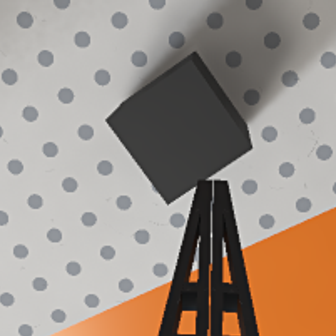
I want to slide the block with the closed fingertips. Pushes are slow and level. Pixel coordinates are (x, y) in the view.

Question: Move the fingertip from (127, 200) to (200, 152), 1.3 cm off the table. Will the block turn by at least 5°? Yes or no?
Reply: Yes
